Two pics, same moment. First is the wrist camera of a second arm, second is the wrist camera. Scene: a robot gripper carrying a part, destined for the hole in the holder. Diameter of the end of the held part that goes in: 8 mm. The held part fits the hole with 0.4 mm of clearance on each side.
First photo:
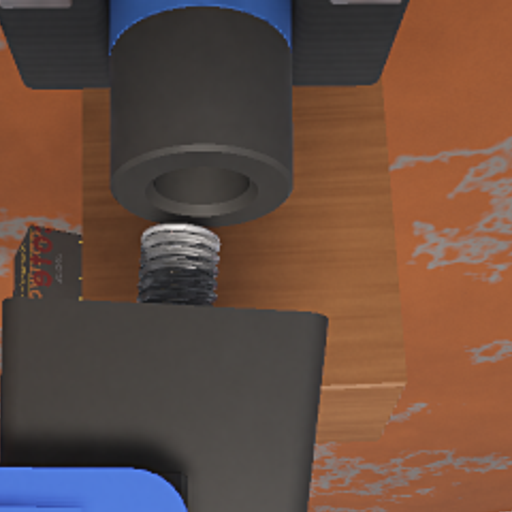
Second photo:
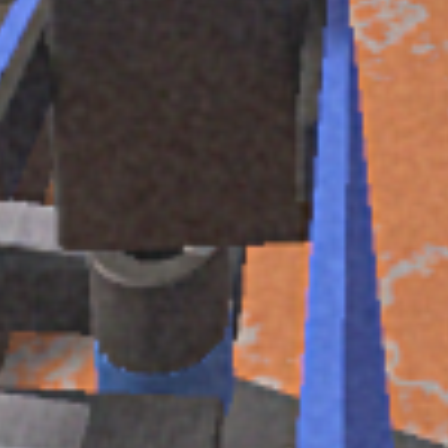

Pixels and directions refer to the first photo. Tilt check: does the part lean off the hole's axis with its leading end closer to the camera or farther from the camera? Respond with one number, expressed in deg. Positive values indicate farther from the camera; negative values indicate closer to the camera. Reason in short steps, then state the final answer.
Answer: Leading end at (181, 238)
20 mm back along its center line: (167, 438)
If it were straight, that would be at (182, 439)
The difference has a component of 0.5 px closer to the camera
At about 1.77 px/mm, that's 0.5 / 1.77 = 0.3 mm
Its tail end leans asin(0.3 / 20) = 1° that way, so its leading end points farther from the camera
=> 1

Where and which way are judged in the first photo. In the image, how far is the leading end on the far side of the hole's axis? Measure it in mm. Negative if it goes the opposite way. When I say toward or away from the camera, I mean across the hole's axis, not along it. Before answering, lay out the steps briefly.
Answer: The first photo: leading end at (181, 238), hole at (201, 193)
The second photo: leading end at (205, 228), hole at (158, 229)
Let g be the gap along the axis, d the offset away from the first photo's camera, and s the offset to the right in the first photo
s ≈ -2.0 mm
In the first photo it looks 4.1 mm out along the axis: 0.91 g + 0.41 d = 4.1
In the second photo it looks 5.4 mm across the axis (right is positive): 0.98 d + 0.22 s = 5.4
Solving: g = 1.8 mm, d = 6.0 mm
=> 6.0
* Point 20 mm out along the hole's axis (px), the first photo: (203, 407)
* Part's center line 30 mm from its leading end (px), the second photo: (189, 11)
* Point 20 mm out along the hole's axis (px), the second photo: (151, 81)
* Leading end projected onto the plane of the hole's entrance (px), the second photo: (206, 242)
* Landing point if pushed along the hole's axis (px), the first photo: (180, 219)
